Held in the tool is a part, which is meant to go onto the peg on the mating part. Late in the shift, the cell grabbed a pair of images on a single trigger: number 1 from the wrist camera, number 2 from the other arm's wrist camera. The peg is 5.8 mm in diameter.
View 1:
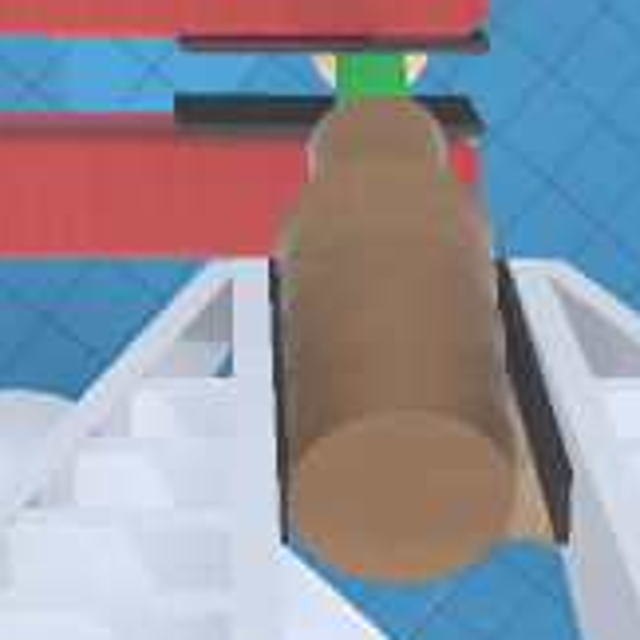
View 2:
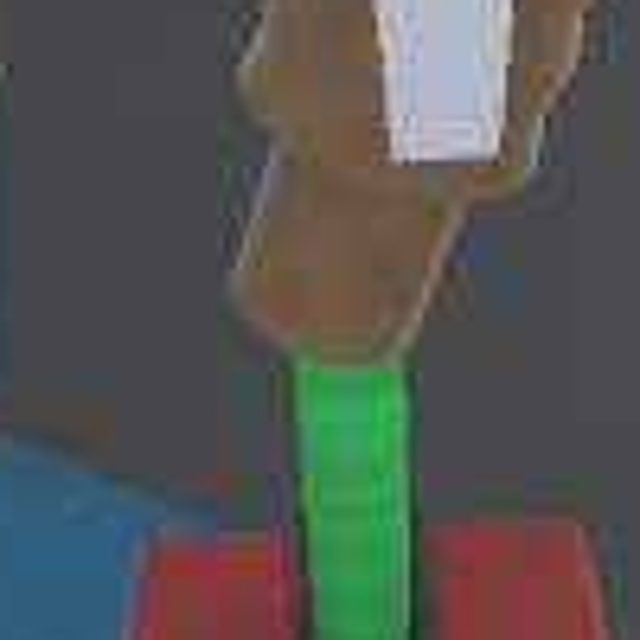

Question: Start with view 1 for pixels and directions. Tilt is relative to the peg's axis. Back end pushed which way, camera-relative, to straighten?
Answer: Toward the camera.

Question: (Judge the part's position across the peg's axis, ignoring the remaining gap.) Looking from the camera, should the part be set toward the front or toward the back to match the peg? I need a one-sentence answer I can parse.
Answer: It should be set toward the back.

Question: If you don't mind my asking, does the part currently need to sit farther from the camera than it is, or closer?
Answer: farther

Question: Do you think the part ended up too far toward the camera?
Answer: Yes
